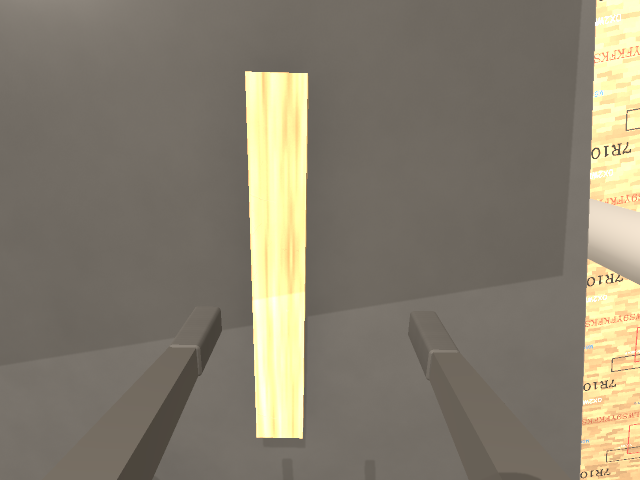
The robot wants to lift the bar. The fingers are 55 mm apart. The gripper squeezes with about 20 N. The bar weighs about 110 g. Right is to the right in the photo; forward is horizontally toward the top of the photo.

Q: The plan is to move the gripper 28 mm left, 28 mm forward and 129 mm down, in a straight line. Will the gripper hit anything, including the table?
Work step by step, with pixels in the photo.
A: Path of the gripper's tip: (315, 321) to (270, 170)
Height above the table: 149 mm to 20 mm
Nothing is in the way.
Answer: No.

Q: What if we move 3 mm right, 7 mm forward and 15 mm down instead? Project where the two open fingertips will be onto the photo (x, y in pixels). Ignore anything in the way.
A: (241, 278) and (410, 282)

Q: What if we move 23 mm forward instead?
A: (215, 246) and (414, 250)

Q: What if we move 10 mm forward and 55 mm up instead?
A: (124, 443) and (496, 450)
